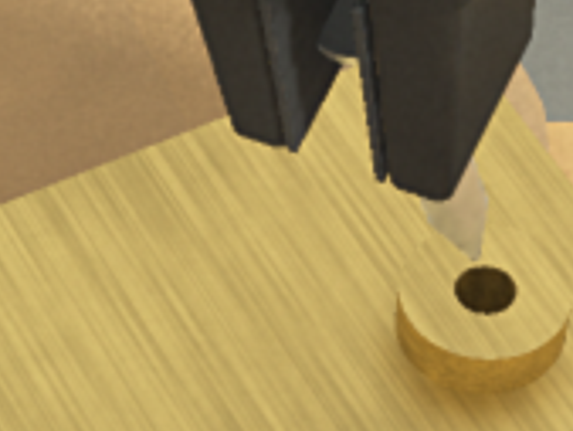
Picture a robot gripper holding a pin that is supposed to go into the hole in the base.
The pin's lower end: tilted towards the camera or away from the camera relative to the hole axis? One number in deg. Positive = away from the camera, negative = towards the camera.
9

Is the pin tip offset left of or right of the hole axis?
left

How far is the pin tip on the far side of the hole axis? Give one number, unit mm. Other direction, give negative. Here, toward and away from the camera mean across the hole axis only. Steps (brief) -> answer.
Lower end at (475, 257), hole at (485, 290)
Gap along the axis ≈ 9.9 mm
Pushed straight in, it lands at (466, 324)
Its miss has a component of 36.6 px towards the camera
Scale that way ≈ 8.26 px/mm
Offset = 36.6 / 8.26 = 4.4 mm
So: -4.4
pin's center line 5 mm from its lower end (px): (464, 228)
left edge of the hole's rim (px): (454, 286)
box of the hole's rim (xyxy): [454, 265, 516, 314]
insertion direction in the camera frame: [0.02, 0.53, 0.85]
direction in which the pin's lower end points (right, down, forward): [0.31, 0.42, 0.85]
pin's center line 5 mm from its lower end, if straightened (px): (480, 222)
